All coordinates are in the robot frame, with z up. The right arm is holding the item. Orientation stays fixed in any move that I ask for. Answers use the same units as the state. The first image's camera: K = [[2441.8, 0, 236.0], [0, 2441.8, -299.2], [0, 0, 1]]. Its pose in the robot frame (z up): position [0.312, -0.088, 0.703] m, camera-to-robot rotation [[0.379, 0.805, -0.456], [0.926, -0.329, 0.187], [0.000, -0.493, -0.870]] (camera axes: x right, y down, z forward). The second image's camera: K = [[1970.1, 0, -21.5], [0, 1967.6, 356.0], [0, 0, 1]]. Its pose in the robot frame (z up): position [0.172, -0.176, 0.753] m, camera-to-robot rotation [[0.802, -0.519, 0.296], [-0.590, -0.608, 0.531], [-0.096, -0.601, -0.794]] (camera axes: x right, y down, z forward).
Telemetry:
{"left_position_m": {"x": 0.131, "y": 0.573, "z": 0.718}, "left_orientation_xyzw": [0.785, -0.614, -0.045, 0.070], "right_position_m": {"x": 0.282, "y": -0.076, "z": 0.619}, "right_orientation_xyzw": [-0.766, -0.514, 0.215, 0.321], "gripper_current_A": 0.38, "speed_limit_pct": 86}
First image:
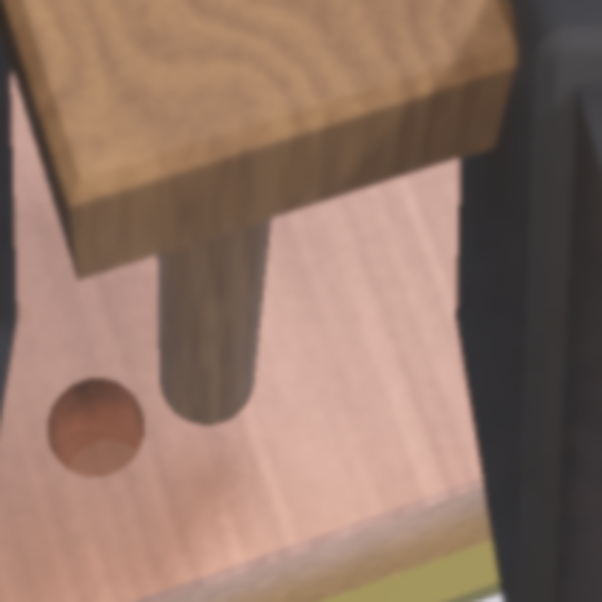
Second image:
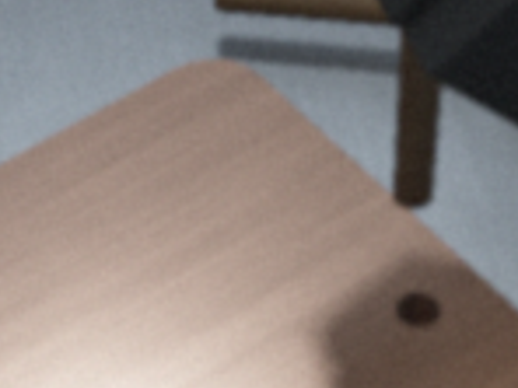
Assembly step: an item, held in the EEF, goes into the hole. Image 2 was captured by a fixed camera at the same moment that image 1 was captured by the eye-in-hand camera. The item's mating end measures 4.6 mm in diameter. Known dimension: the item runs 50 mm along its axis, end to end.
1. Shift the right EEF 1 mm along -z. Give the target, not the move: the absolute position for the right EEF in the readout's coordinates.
{"x": 0.282, "y": -0.076, "z": 0.618}

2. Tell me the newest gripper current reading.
0.38 A

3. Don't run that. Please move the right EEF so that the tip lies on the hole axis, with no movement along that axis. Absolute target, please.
{"x": 0.279, "y": -0.081, "z": 0.619}
